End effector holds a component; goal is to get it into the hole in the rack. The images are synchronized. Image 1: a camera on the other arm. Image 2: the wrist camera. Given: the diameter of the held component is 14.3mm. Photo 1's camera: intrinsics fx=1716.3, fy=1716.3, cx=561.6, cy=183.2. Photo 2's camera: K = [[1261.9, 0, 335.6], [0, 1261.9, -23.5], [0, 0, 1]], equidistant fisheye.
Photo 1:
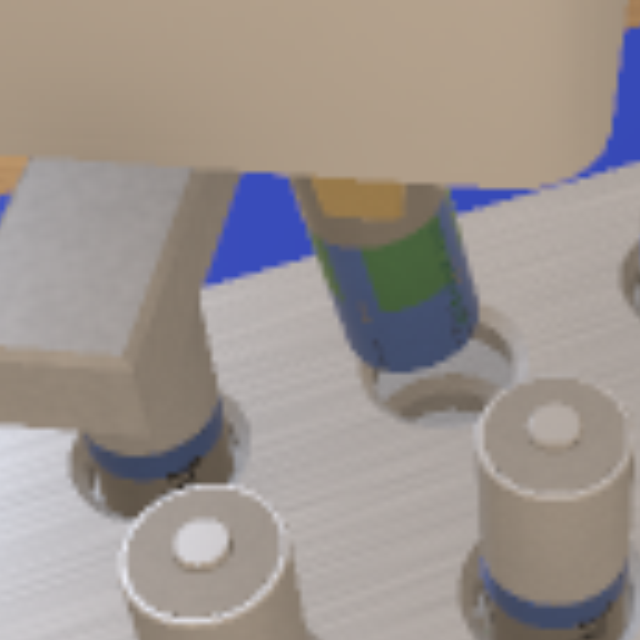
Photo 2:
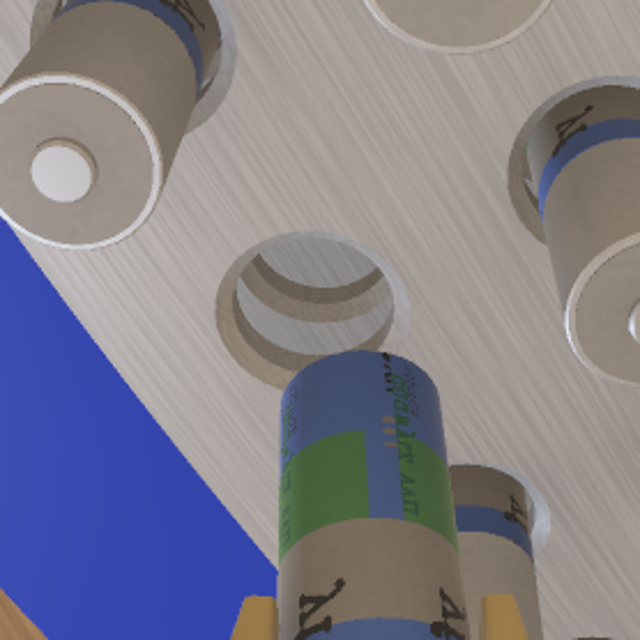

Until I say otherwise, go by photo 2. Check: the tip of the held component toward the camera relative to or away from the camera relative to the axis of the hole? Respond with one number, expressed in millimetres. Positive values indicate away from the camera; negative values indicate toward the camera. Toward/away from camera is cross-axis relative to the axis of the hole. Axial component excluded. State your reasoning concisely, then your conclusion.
Photo 2: tip at (360, 406), hole at (312, 316)
Photo 1: tip at (412, 319), hole at (444, 360)
Let g be the gap along the axis, d the offset away from photo 2's camera, and s the offset to the right in photo 2
s ≈ 5.1 mm
In photo 2 it looks 7.7 mm out along the axis: 0.54 g + 0.84 d - 0.03 s = 7.7
In photo 1 it looks -3.0 mm across the axis (right is positive): -0.96 d - 0.29 s = -3.0
Solving: g = 12.1 mm, d = 1.6 mm
Answer: 1.6
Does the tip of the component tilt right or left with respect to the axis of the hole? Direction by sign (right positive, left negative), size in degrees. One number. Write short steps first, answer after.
Tip at (360, 406)
20 mm back along its center line: (370, 578)
If it were straight, that would be at (353, 556)
The difference has a component of 19.3 px right
At about 13.0 px/mm, that's 19.3 / 13.0 = 1.5 mm
Its rear end leans asin(1.5 / 20) = 4° that way, so its tip points left
Answer: -4
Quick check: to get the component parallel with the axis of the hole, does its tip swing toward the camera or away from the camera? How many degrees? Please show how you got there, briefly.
Tip at (360, 406)
20 mm back along its center line: (370, 578)
If it were straight, that would be at (353, 556)
The difference has a component of 22.6 px away from the camera
At about 9.09 px/mm, that's 22.6 / 9.09 = 2.5 mm
Its rear end leans asin(2.5 / 20) = 7° that way, so its tip points toward the camera
Answer: away, 7°
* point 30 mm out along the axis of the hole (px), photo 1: (431, 164)
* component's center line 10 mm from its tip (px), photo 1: (393, 257)
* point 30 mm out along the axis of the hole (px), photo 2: (289, 518)
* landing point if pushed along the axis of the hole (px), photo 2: (363, 333)
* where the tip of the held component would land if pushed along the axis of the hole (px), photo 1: (418, 393)
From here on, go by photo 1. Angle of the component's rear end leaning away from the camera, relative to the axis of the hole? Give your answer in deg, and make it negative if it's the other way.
-2
